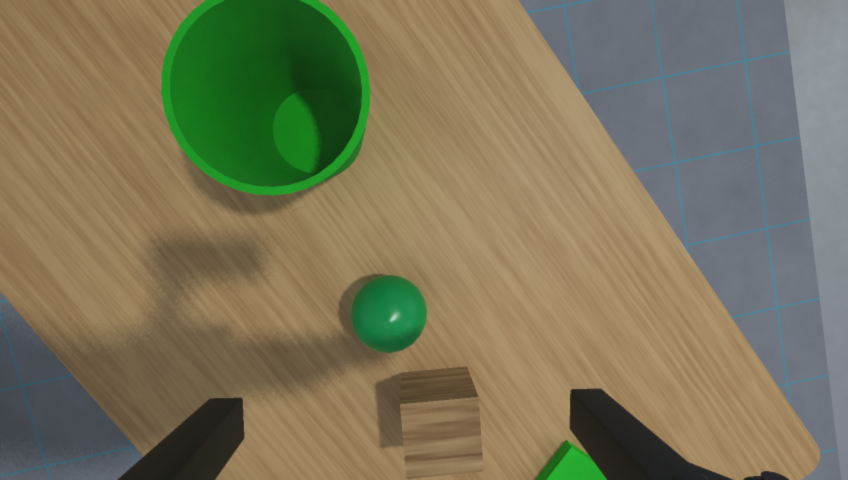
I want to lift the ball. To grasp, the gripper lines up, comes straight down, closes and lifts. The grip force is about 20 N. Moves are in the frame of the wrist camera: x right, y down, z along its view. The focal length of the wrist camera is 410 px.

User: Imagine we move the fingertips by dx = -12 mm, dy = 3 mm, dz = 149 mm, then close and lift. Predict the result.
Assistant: It's held firmly, and lifts cleanly.

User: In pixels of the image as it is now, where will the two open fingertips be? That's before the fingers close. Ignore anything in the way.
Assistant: (325, 323) and (470, 320)

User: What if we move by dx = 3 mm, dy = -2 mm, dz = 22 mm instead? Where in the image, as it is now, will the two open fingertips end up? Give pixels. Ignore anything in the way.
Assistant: (280, 385) and (555, 378)

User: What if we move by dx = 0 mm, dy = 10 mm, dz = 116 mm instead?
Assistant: (332, 347) and (498, 344)
